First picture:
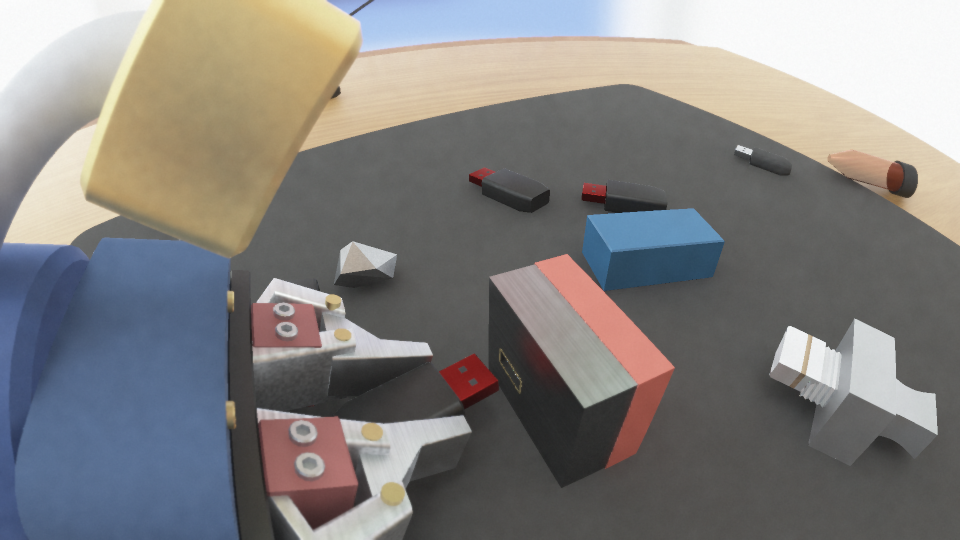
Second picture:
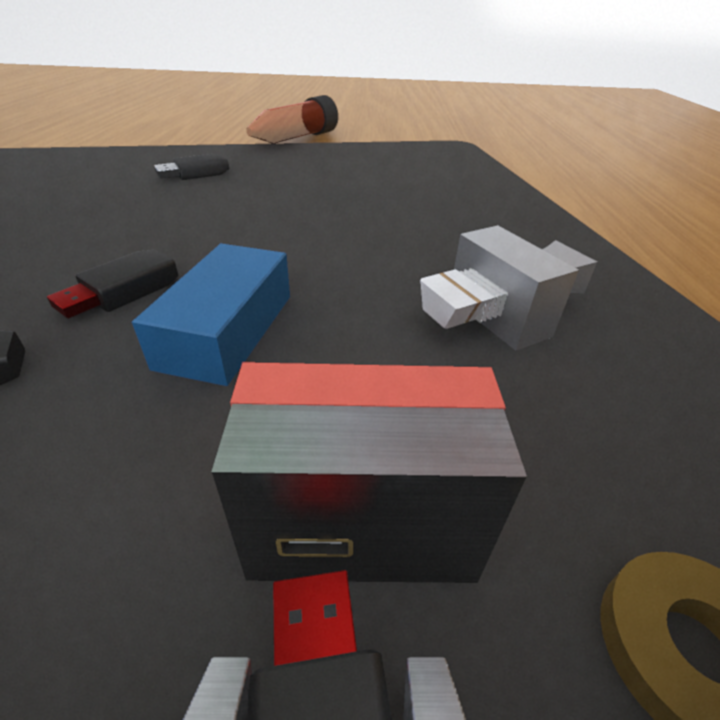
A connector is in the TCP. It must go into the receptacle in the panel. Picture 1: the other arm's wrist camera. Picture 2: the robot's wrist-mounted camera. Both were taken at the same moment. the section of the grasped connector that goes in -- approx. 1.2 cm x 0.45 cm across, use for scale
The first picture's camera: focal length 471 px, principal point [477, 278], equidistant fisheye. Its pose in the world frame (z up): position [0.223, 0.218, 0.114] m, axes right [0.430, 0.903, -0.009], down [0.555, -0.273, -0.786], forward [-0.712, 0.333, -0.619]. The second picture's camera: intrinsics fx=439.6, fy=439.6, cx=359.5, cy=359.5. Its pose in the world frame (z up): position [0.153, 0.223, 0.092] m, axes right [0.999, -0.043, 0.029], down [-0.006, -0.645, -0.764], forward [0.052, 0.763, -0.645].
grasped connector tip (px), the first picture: [486, 371]
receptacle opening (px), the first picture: [509, 370]
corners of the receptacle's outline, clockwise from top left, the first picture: [500, 350], [520, 380], [519, 391], [500, 361]
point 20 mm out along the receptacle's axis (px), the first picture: [442, 393]
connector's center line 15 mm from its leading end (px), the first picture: [438, 397]
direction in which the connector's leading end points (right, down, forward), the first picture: [0.85, -0.39, 0.36]
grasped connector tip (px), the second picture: [311, 579]
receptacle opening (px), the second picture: [315, 547]
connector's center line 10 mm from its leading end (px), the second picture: [316, 650]
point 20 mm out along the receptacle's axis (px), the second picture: [304, 679]
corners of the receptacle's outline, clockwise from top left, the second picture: [280, 541], [348, 541], [348, 554], [282, 553]
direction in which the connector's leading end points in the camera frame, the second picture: [-0.15, -0.70, 0.70]
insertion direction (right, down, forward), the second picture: [0.00, -0.64, 0.76]
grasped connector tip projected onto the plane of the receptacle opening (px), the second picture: [314, 539]
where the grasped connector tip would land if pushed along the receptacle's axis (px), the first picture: [510, 363]

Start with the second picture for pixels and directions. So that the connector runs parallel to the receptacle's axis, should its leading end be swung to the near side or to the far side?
far side

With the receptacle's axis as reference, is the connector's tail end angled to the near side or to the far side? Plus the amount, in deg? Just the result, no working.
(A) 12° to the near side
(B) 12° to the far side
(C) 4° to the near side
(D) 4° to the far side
D

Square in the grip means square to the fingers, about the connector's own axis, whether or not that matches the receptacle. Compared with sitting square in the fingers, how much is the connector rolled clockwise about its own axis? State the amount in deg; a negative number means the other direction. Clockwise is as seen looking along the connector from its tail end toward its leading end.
0

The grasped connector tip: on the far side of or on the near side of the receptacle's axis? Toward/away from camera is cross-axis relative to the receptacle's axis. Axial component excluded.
near side

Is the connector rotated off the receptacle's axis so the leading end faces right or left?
left

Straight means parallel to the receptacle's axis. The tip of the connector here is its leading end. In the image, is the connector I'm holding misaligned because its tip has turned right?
No
